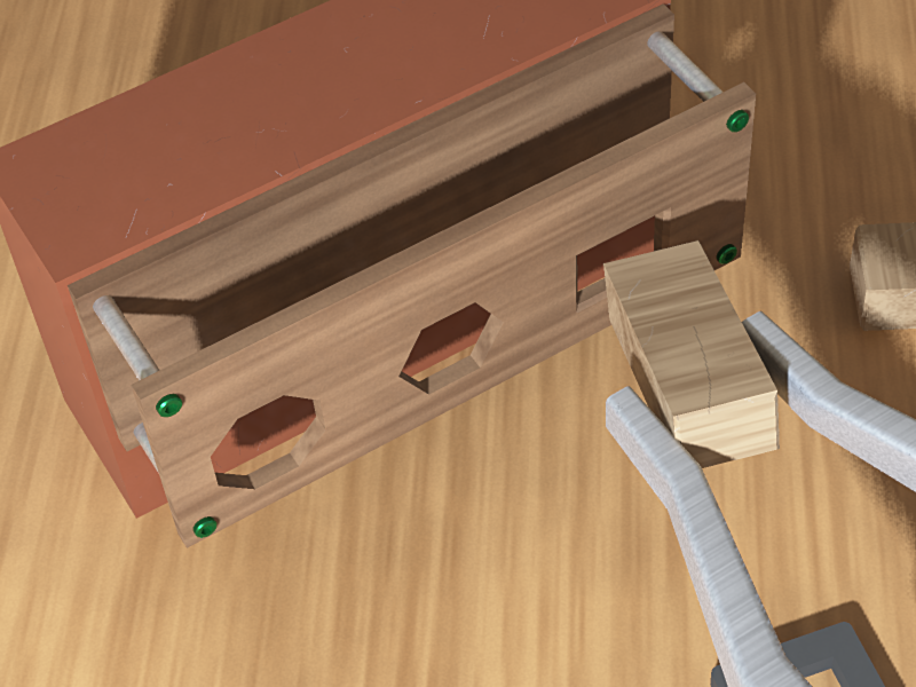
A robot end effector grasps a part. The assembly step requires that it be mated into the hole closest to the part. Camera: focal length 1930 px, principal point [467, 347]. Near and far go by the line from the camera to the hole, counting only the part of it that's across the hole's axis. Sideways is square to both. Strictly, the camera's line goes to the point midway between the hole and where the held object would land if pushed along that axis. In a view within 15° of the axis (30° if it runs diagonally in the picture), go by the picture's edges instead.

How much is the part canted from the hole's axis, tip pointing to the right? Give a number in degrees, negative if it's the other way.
10.5

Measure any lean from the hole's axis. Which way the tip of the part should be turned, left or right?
It should be turned to the left.

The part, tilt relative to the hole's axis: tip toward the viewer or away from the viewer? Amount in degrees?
19.1° away

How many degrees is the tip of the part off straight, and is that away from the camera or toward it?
19.1°, away from the camera

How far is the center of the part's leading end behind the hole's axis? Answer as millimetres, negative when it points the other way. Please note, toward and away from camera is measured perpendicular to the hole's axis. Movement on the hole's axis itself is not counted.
-6

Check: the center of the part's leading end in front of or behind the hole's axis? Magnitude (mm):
6 mm in front

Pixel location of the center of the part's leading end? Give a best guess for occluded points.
[652, 278]

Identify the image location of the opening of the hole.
[623, 260]

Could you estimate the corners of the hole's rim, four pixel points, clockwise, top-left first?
[580, 257], [666, 212], [664, 264], [580, 308]

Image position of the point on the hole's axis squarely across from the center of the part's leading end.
[653, 294]

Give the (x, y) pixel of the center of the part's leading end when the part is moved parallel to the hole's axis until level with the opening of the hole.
[621, 244]

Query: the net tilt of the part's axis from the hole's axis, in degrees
21.7
